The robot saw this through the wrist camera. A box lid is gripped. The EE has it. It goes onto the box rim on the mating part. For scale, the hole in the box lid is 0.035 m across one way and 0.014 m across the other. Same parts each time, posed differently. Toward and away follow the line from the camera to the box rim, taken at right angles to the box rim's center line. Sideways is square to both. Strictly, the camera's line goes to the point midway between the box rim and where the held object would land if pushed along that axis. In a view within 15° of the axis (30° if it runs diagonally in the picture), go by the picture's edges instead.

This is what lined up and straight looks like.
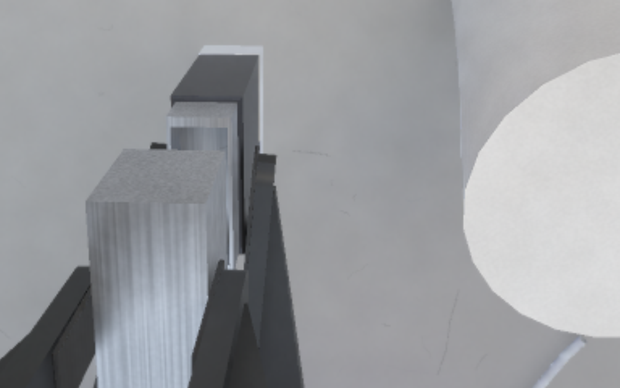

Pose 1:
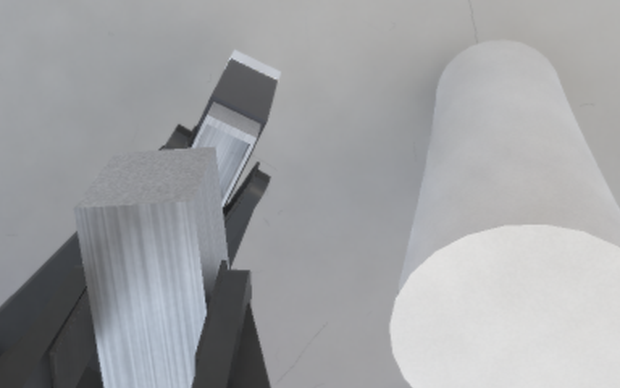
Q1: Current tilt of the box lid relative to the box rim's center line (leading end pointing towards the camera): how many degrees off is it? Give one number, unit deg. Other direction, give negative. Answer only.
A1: 1
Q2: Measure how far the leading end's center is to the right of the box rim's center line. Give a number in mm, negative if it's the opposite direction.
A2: 0.4
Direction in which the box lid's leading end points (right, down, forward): [0.05, -0.32, 0.95]

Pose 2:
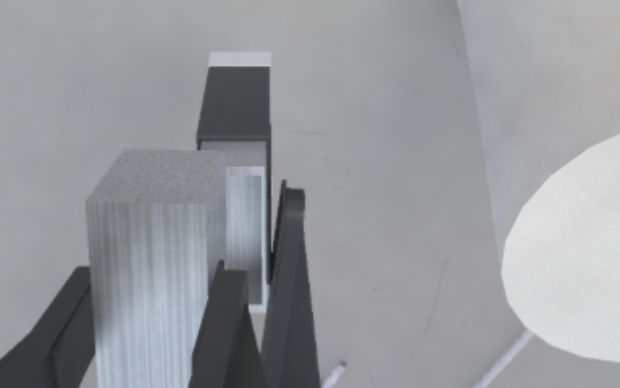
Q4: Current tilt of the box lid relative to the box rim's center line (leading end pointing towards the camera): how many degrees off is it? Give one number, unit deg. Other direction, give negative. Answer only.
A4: -6
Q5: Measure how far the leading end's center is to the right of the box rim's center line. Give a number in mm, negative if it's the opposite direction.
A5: -9.9
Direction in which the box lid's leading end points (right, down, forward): [0.05, -0.30, 0.95]

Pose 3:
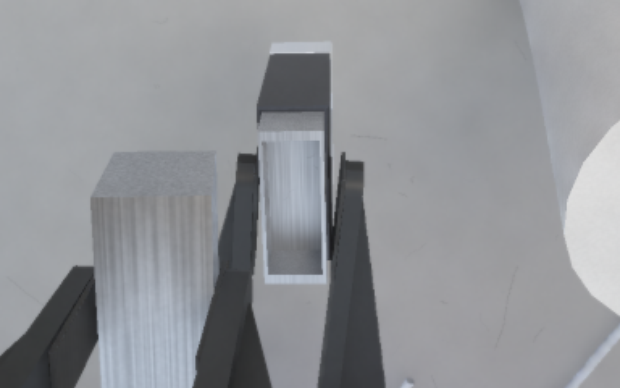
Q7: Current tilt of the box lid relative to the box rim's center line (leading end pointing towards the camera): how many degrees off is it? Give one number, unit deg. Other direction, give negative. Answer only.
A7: -7
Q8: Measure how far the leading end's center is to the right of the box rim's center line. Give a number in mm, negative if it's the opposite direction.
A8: -20.7
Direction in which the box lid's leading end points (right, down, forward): [-0.05, -0.26, 0.96]

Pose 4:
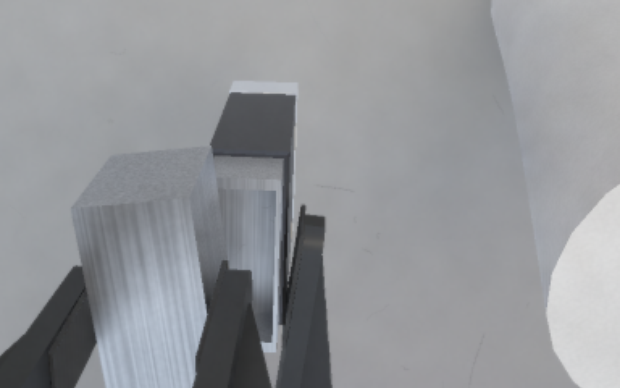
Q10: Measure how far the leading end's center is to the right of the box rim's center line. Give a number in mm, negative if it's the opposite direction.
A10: -11.6
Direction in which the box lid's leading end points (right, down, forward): [0.05, -0.30, 0.95]

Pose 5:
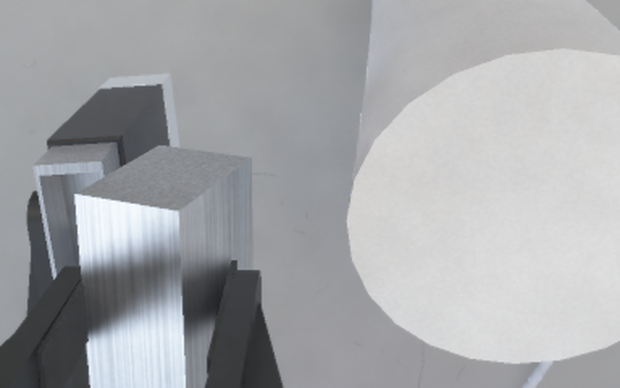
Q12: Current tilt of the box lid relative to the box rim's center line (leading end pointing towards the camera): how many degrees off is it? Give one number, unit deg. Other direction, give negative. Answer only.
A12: 10
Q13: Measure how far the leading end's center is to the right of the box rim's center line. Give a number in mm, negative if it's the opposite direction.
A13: 21.3
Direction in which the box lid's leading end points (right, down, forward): [0.38, -0.29, 0.88]

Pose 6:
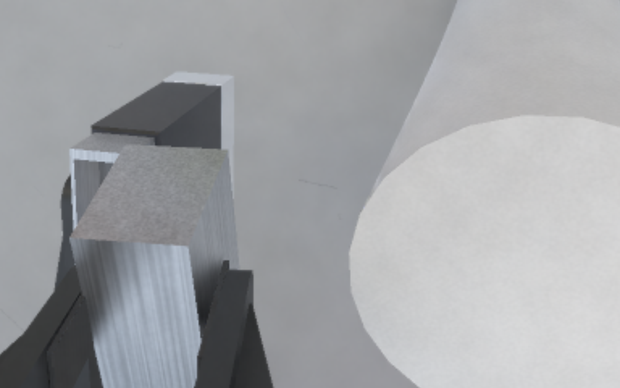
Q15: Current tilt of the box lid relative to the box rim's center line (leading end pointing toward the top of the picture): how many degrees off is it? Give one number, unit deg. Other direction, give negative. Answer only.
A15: 16
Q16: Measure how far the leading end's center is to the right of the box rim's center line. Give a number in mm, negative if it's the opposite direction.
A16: 23.9
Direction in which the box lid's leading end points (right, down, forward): [0.17, -0.54, 0.83]

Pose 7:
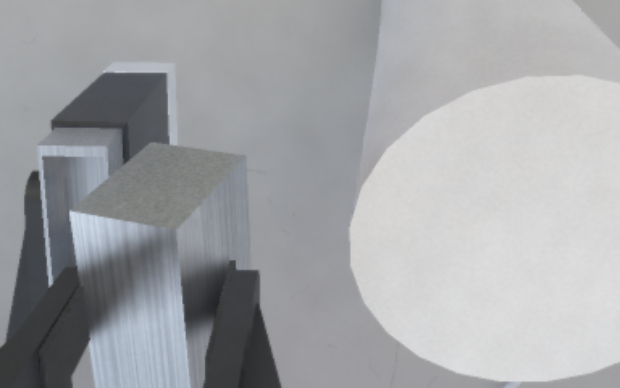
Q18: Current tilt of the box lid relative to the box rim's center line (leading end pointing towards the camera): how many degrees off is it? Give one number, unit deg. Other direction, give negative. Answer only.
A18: 16
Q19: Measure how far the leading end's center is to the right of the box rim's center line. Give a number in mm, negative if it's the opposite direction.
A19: 21.8
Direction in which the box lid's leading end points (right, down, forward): [0.35, -0.41, 0.84]
